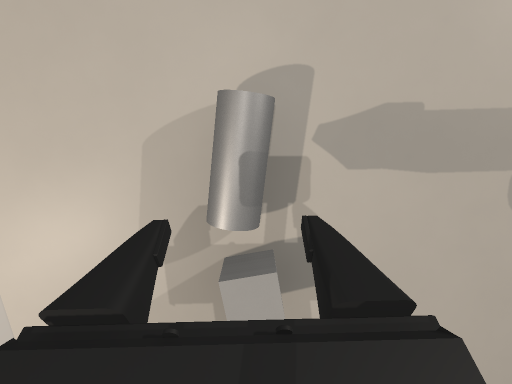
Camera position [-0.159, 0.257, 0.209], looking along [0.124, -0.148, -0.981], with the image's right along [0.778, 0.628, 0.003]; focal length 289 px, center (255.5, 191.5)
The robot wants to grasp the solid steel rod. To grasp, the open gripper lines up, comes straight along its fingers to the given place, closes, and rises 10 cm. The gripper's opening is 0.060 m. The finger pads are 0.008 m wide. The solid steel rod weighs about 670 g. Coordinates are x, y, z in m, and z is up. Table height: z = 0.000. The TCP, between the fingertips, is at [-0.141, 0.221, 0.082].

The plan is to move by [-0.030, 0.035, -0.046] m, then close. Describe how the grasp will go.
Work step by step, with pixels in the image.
Open fingertips: [186, 125] and [289, 122]
Their height above the table: 0.035 m
Way in: clear.
The fingers overlap it by 0.004 m from their tips.
They meet a corner or a slope.
That's too steep for friction to hold.
Answer: It slips out of the fingers as they lift.
